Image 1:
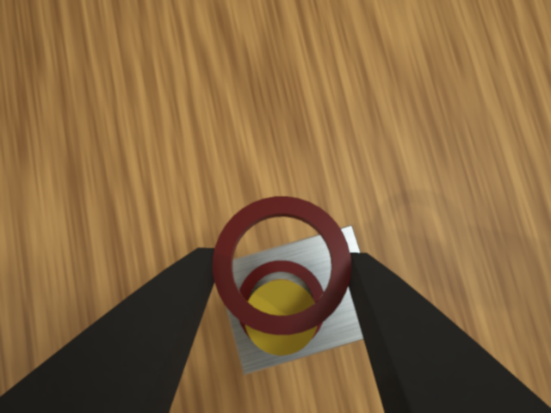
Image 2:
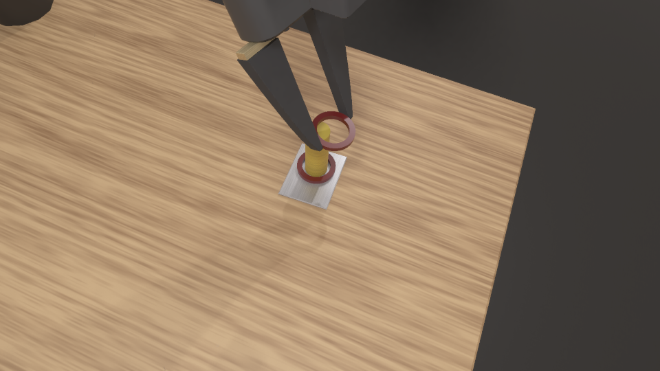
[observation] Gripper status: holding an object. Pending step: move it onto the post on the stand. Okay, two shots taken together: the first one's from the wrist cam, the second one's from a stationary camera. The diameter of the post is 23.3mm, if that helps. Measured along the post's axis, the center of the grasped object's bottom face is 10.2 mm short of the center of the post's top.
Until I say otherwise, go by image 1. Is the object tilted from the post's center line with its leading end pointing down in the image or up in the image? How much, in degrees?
5° down
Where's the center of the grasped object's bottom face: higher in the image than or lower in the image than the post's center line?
Higher
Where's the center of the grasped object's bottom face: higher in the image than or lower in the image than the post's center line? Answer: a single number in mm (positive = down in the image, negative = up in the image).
-16.3
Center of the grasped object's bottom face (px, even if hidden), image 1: (281, 264)
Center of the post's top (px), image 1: (281, 317)
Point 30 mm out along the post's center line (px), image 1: (281, 329)
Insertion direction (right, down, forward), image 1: [0.01, 0.16, 0.99]
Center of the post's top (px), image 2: (317, 130)
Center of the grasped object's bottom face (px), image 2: (332, 132)
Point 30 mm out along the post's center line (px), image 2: (318, 109)
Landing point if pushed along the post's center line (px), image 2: (332, 139)
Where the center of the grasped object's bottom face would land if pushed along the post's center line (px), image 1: (281, 265)
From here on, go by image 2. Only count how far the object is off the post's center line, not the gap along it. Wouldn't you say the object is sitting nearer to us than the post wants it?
Yes
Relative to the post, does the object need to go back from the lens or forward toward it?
Back from the lens, 8.9 mm.
